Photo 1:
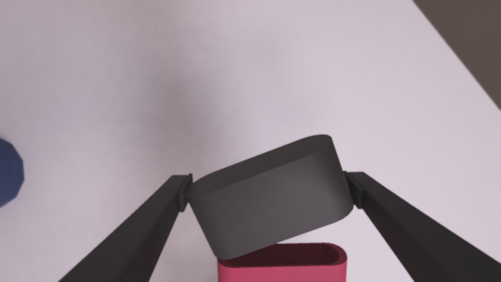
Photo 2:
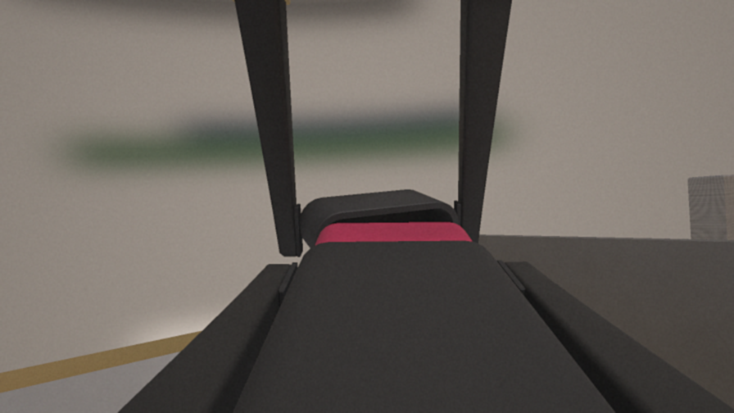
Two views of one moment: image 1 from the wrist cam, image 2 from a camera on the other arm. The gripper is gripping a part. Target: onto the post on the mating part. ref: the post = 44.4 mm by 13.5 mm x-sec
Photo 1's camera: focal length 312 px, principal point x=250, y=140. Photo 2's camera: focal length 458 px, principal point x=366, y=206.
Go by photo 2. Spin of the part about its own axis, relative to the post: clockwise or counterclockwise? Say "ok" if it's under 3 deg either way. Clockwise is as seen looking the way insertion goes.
ok
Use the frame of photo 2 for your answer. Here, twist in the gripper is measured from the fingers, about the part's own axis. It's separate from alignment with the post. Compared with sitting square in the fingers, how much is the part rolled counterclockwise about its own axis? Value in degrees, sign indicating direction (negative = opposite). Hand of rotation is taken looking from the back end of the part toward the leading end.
+0.1
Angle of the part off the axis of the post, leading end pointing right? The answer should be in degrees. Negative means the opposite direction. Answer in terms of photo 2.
+20.3
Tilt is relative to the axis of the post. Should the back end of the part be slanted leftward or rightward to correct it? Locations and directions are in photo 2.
It should be slanted rightward.
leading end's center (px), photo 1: x=281, y=225
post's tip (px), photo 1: x=281, y=254
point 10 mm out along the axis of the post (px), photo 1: x=281, y=228
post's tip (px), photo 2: x=392, y=245
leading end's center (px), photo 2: x=391, y=235
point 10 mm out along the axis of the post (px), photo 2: x=391, y=235
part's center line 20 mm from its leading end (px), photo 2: x=369, y=220
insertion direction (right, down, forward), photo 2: [-0.01, 0.22, -0.97]
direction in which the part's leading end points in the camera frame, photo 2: [0.34, 0.21, -0.92]
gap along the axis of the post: 10.9 mm
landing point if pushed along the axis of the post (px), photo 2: x=392, y=245
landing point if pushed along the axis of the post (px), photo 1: x=281, y=254
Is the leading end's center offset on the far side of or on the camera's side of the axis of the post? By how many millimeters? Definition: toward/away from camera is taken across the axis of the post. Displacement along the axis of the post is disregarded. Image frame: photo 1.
far side, 0.2 mm
